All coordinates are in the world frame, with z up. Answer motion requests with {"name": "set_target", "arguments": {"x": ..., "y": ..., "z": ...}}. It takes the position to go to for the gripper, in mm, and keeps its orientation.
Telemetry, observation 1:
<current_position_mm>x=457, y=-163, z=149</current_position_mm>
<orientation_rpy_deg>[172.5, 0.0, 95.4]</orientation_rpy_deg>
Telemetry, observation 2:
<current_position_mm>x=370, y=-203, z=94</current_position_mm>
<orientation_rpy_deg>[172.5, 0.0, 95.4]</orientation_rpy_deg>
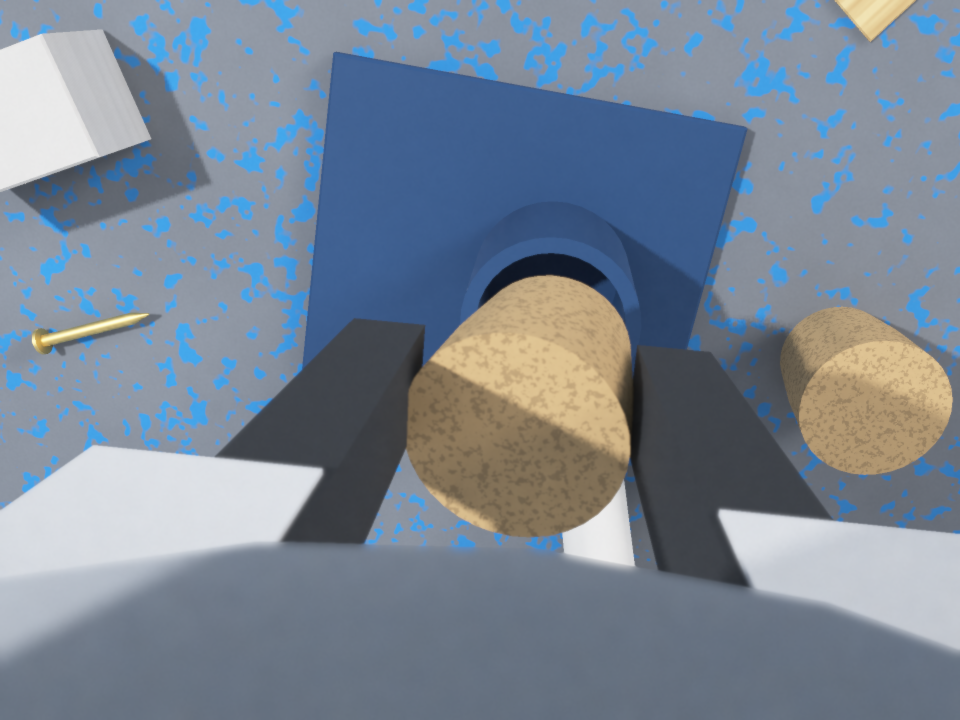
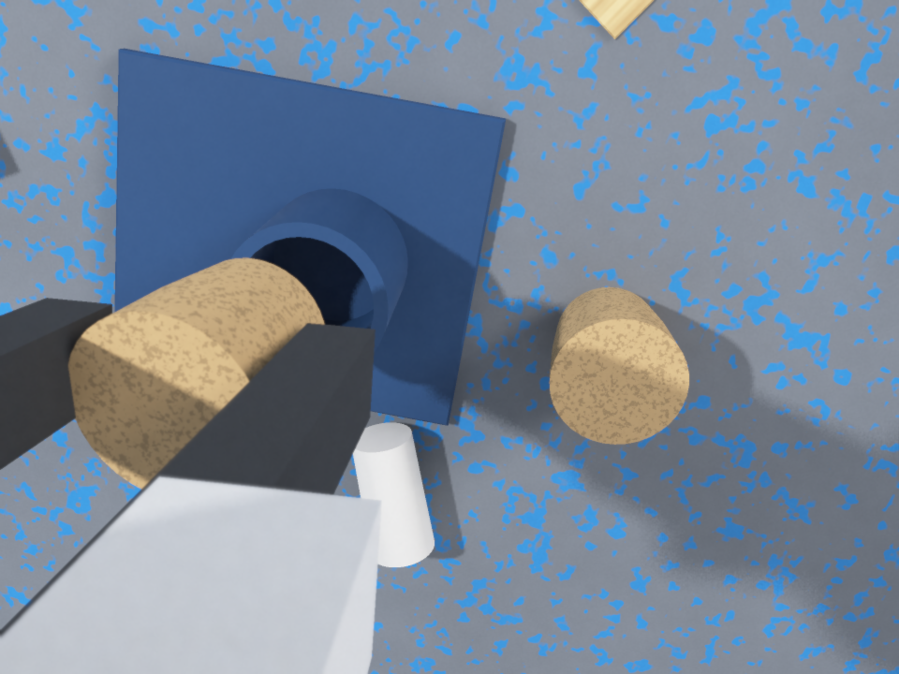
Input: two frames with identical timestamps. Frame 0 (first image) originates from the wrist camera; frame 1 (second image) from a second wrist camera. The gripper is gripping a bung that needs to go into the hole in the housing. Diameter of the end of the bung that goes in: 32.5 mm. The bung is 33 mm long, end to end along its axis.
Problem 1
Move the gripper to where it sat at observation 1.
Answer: {"name": "set_target", "arguments": {"x": 457, "y": -163, "z": 149}}
